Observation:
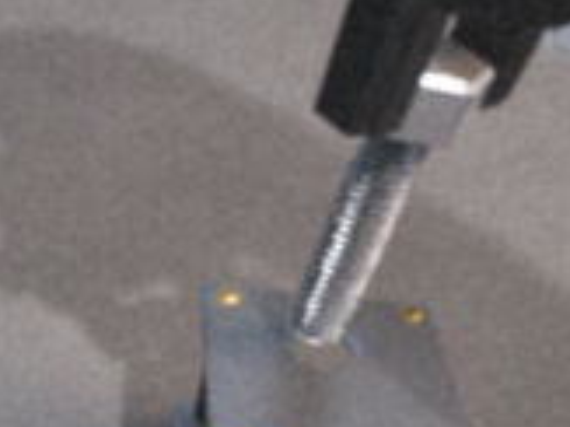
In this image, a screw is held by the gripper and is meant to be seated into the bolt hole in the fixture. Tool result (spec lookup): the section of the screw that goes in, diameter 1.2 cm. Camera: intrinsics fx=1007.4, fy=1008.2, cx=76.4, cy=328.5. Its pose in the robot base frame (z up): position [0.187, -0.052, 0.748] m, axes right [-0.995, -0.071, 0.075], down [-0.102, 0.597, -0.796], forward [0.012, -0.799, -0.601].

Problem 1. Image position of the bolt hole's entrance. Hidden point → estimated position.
(324, 344)
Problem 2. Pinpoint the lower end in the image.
(312, 326)
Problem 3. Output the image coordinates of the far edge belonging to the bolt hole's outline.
(328, 327)
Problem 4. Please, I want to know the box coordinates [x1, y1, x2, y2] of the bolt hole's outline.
[294, 326, 354, 363]
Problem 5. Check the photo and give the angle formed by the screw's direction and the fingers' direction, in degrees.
0 deg
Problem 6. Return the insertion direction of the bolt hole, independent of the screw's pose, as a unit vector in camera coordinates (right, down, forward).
[-0.07, 0.80, 0.60]
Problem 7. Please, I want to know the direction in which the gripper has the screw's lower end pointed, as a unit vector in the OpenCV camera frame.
[-0.17, 0.73, 0.67]
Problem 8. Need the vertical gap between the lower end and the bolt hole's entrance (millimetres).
4.1 mm
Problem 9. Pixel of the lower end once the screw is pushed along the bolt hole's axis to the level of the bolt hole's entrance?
(308, 342)
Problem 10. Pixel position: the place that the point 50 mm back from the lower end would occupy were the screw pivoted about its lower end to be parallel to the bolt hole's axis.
(372, 104)
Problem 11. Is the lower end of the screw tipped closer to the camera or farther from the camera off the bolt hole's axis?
Farther
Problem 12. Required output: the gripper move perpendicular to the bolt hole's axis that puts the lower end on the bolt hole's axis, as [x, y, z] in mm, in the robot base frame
[-3.2, 0.2, 0.0]
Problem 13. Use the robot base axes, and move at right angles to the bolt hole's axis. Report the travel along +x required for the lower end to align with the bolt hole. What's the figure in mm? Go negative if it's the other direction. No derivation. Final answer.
-3.2
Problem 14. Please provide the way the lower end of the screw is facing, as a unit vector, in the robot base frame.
[0.11, -0.09, -0.99]
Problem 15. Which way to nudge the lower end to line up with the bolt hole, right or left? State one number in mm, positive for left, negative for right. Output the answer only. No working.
-3.2
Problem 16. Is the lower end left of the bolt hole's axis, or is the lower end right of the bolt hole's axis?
Left
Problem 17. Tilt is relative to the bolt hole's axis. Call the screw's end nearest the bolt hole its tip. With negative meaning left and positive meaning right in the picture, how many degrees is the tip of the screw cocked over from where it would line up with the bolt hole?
-7°
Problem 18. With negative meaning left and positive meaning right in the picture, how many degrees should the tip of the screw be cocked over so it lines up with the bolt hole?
7°
